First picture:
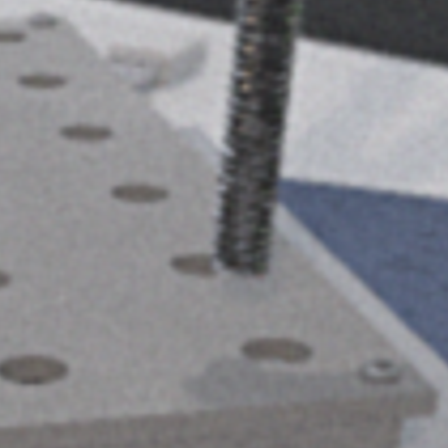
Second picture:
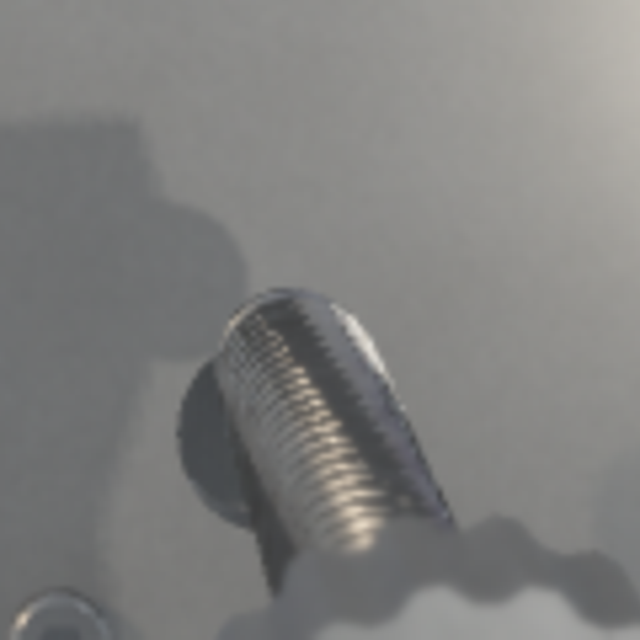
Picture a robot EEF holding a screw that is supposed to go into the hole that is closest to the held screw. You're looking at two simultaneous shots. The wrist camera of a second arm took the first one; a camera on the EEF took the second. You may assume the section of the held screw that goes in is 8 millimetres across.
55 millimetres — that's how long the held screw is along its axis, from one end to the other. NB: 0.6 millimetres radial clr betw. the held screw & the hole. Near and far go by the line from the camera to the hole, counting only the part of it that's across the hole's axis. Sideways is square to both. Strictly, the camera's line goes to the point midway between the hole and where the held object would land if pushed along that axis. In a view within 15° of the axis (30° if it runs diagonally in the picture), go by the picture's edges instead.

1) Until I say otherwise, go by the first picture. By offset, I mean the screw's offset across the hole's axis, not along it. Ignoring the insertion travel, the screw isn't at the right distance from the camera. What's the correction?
Move it farther from the camera.
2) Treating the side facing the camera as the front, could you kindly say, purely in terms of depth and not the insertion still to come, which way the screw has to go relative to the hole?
Toward the back
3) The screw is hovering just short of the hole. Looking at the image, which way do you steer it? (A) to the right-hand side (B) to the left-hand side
A
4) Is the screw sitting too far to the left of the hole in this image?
Yes
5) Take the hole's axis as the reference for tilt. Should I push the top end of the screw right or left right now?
Left
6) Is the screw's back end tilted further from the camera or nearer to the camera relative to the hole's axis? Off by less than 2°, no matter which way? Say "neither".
neither
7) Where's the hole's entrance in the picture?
(276, 350)
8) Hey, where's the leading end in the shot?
(238, 268)
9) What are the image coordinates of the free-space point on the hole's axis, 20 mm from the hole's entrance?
(287, 202)
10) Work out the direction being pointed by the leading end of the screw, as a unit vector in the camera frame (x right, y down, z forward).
[-0.09, 0.86, 0.50]
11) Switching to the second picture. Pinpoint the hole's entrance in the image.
(265, 436)
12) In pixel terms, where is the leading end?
(294, 370)
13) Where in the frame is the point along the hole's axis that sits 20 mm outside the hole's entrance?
(328, 562)
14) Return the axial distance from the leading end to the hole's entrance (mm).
11.7 mm
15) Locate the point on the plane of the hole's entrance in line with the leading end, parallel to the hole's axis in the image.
(260, 312)
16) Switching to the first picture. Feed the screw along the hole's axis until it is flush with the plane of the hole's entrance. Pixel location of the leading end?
(233, 354)
